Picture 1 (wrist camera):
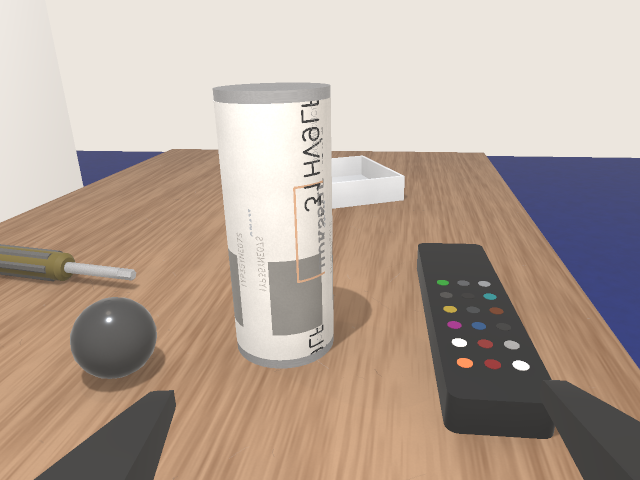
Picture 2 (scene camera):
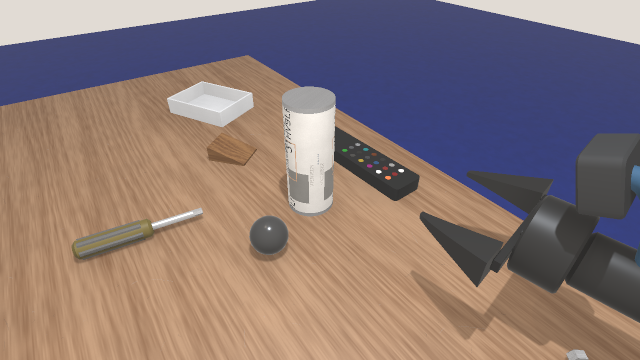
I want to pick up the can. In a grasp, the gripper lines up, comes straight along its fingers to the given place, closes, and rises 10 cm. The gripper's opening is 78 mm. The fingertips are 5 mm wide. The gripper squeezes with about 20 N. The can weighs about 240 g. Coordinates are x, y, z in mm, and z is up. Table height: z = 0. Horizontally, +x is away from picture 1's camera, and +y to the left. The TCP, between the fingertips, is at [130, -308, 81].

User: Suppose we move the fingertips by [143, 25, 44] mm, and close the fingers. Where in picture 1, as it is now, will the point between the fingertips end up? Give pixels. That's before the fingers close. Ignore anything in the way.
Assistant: [280, 108]

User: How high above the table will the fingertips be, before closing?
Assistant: 125 mm

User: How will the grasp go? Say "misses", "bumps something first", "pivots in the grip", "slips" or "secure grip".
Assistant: secure grip

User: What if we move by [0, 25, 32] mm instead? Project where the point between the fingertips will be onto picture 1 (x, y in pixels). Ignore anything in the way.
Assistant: [227, 258]
